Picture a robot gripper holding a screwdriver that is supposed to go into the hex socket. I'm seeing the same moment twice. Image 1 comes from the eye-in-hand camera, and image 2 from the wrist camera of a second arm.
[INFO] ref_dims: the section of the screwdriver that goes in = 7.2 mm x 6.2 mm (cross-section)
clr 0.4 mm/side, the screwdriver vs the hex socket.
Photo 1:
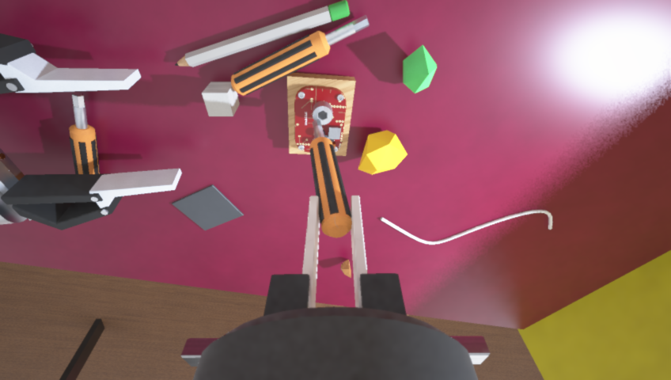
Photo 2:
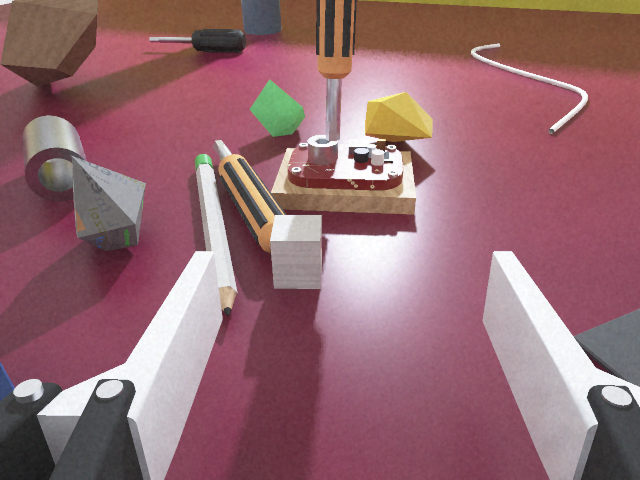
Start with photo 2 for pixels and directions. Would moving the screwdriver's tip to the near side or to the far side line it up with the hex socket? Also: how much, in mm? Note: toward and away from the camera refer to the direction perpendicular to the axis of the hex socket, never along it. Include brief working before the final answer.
Photo 2: tip at [332, 139], hex socket at [322, 140]
Photo 1: tip at [316, 123], hex socket at [322, 115]
Let g be the gap along the axis, d the offset away from photo 2's camera, and s the offset to the right in photo 2
s ≈ 4.9 mm
In photo 2 it looks 0.3 mm out along the axis: 0.92 g + 0.39 d = 0.3
In photo 1 it looks -4.9 mm across the axis (right is positive): 1.0 d + 0.01 s = -4.9
Solving: g = 2.4 mm, d = -4.9 mm
Answer: 4.9 mm to the far side
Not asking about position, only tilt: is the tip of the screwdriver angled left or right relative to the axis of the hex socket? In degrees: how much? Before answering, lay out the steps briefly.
Tip at [332, 139]
50 mm back along its center line: [335, 30]
If it were straight, that would be at [332, 32]
The difference has a component of 3.2 px right
At about 2.26 px/mm, that's 3.2 / 2.26 = 1.4 mm
Its back end leans asin(1.4 / 50) = 2° that way, so its tip points left
Answer: 2° left
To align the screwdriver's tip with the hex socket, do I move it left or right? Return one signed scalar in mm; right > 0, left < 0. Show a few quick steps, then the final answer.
Tip at [332, 139], hex socket at [322, 140]
Gap along the axis ≈ 2.5 mm
Pushed straight in, it lands at [332, 144]
Its miss has a component of 9.7 px right
Scale that way ≈ 2.0 px/mm
Offset = 9.7 / 2.0 = 4.8 mm
Answer: -4.8
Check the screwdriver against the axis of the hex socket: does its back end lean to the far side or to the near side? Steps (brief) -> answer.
If it were straight, the screwdriver would be seen about 67° from end-on
It's seen about 73° from end-on
Its back end leans 73 - 67 = 6° to the far side, so its tip points to the near side
Answer: Far side
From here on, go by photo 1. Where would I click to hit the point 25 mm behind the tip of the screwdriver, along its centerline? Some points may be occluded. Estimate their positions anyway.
[320, 140]
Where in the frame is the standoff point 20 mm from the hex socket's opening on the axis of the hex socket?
[323, 128]
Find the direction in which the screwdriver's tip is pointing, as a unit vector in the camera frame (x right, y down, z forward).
[-0.15, -0.67, 0.73]
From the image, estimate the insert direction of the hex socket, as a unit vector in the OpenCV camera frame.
[-0.05, -0.66, 0.75]
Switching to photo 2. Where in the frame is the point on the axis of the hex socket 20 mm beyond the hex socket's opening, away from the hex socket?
[322, 101]
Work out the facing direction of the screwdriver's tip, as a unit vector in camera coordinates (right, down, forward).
[-0.02, 0.88, 0.47]
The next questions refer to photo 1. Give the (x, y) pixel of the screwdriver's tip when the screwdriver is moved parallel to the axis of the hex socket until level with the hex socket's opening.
[316, 121]
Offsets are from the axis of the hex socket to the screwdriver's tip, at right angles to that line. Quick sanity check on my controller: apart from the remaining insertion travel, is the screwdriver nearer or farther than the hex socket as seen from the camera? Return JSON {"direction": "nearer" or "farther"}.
{"direction": "farther"}
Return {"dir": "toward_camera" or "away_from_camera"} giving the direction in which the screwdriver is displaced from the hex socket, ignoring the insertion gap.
{"dir": "away_from_camera"}
